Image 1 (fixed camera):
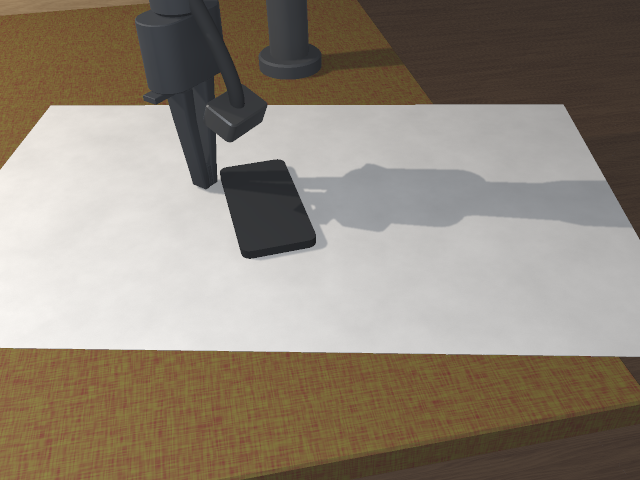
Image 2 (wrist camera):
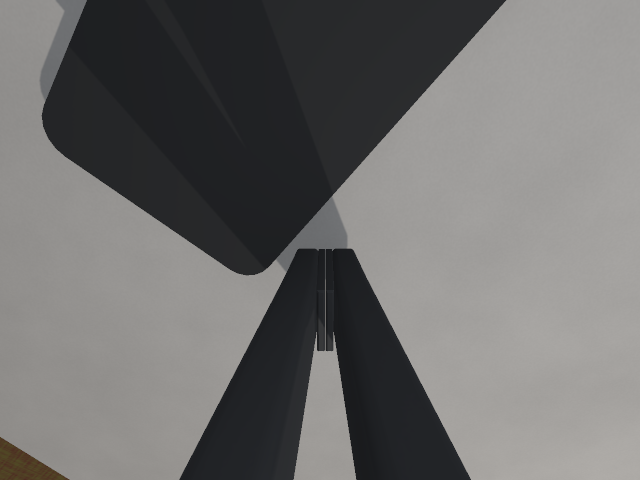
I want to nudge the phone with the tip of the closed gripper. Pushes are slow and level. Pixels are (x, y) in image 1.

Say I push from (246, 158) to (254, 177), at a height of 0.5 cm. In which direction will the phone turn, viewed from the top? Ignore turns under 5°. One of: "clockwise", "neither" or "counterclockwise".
neither
